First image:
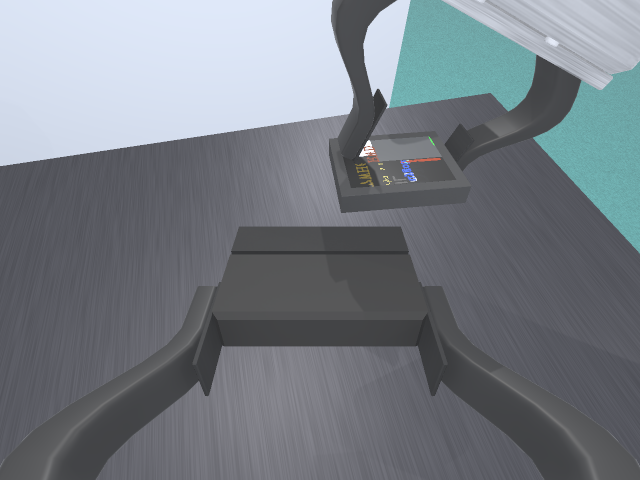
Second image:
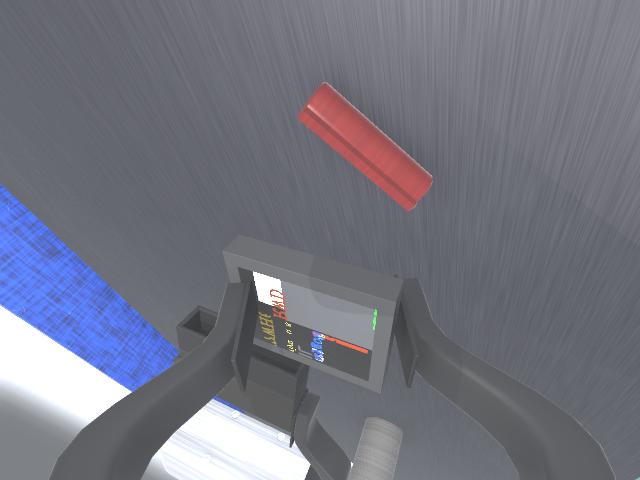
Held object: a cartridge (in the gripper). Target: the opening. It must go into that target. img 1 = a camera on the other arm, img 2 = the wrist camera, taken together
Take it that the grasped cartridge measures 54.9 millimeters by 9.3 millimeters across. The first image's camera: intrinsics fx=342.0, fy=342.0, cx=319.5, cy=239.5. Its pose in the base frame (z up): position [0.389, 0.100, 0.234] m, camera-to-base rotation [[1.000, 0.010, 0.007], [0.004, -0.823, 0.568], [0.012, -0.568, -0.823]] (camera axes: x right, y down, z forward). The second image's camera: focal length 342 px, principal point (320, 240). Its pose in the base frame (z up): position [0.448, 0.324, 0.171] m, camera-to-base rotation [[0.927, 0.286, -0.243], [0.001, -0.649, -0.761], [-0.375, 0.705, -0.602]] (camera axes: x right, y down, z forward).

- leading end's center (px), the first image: (405, 199)
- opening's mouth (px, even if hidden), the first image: (319, 242)
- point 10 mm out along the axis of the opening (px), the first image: (319, 227)
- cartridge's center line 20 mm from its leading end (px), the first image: (394, 172)
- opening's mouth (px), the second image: (243, 338)
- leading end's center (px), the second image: (313, 355)
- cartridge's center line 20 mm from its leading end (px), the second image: (311, 322)
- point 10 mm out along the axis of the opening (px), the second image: (243, 323)
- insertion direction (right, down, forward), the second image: [-0.11, 0.83, 0.54]
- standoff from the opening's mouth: 18.5 mm
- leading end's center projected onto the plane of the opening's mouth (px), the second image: (309, 384)
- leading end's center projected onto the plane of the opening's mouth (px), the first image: (415, 225)
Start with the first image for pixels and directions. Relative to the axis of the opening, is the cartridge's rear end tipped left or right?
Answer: left
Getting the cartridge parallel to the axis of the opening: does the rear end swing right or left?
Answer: right
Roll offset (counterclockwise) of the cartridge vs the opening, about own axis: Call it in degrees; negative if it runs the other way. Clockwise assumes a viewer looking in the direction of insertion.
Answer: -2
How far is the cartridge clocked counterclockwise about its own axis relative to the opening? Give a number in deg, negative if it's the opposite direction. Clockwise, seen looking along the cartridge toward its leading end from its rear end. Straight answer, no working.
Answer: -2
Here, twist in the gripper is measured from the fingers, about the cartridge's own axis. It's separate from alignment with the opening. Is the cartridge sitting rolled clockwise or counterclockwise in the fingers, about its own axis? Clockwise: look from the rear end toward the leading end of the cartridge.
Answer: clockwise
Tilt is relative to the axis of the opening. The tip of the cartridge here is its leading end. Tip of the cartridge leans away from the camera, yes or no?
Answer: Yes
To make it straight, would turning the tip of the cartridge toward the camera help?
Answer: Yes
